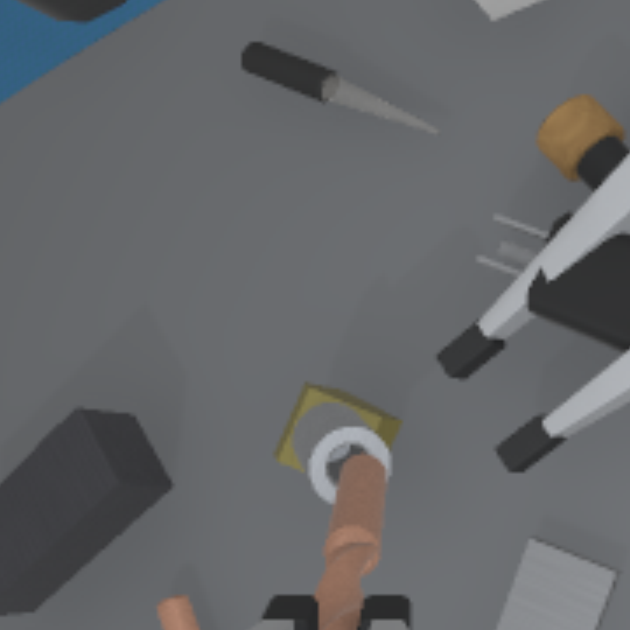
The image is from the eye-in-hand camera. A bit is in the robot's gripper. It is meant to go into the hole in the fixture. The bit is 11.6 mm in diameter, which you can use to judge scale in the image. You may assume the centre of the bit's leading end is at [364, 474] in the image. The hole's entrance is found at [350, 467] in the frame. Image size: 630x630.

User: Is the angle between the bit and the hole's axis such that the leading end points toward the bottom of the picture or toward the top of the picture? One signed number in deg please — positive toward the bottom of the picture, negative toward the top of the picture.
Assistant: -3
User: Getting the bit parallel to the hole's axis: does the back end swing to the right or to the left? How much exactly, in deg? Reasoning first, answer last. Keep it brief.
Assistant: Leading end at [364, 474]
50 mm back along its center line: [351, 554]
If it were straight, that would be at [415, 541]
The difference has a component of 62.2 px to the left
At about 4.75 px/mm, that's 62.2 / 4.75 = 13.1 mm
Its back end leans asin(13.1 / 50) = 15° that way, so its leading end points to the right
=> Right, 15 deg
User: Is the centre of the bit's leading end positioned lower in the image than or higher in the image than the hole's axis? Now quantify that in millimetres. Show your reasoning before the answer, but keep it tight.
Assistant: Leading end at [364, 474], hole at [350, 467]
Gap along the axis ≈ 18.0 mm
Pushed straight in, it lands at [349, 455]
Its miss has a component of 11.5 px toward the top of the picture
Scale that way ≈ 3.64 px/mm
Offset = 11.5 / 3.64 = 3.2 mm
=> Higher, 3.2 mm
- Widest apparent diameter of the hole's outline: 44 px
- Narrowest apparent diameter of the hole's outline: 42 px
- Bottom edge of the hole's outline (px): [350, 488]
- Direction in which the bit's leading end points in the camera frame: [0.00, -0.33, 0.94]
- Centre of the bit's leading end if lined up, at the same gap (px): [364, 486]
